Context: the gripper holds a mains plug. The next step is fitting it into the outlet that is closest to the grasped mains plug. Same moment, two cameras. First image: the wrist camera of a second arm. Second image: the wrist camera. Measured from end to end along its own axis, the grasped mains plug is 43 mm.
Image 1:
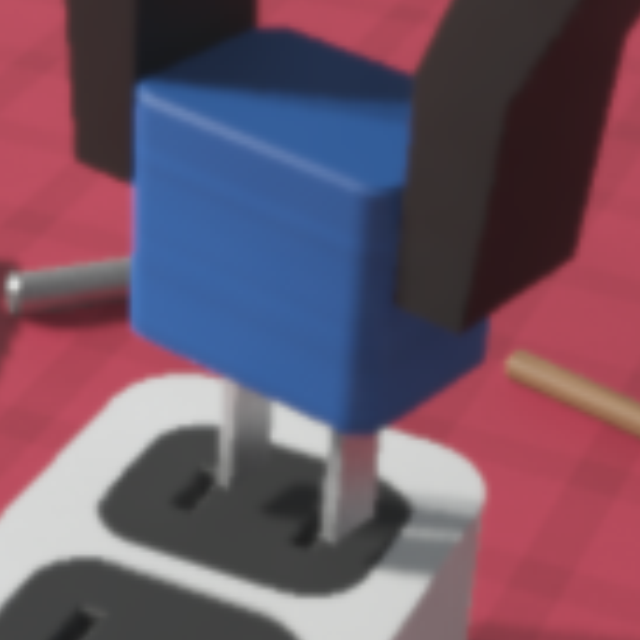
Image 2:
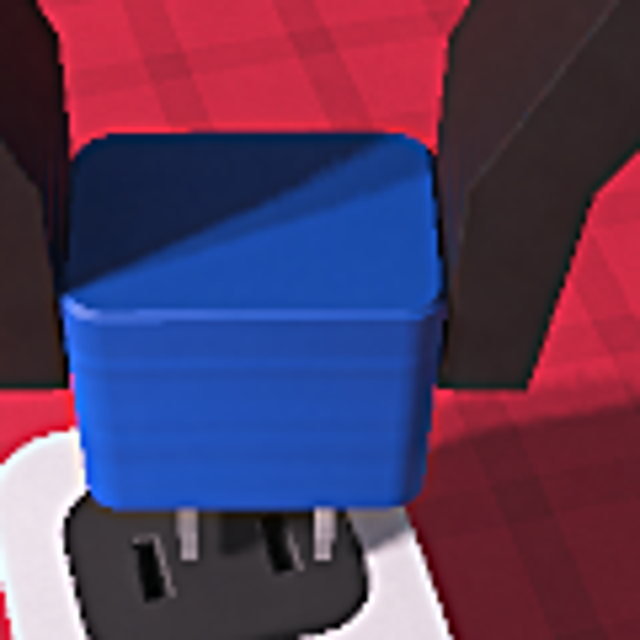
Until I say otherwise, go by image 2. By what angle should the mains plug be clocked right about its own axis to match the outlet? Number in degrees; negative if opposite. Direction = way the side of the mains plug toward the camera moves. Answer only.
14
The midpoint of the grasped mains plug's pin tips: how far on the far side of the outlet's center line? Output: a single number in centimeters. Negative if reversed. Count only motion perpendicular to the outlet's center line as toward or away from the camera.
0.08
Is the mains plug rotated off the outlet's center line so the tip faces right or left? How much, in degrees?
0 deg
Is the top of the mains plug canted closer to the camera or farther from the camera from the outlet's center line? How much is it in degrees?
Farther, 1 deg
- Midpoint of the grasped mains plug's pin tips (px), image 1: [294, 502]
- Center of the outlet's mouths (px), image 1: [255, 506]
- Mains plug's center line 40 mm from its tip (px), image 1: [323, 130]
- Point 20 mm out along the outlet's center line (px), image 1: [266, 333]
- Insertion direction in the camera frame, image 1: [-0.04, 0.82, 0.56]
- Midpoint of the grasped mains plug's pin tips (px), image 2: [256, 534]
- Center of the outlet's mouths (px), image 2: [215, 554]
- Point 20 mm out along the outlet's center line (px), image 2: [210, 426]
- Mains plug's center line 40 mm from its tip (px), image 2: [253, 241]
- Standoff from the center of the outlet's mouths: 0.20 cm
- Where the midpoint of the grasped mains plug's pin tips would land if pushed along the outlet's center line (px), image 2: [256, 546]
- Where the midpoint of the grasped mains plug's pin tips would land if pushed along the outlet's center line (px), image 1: [293, 519]
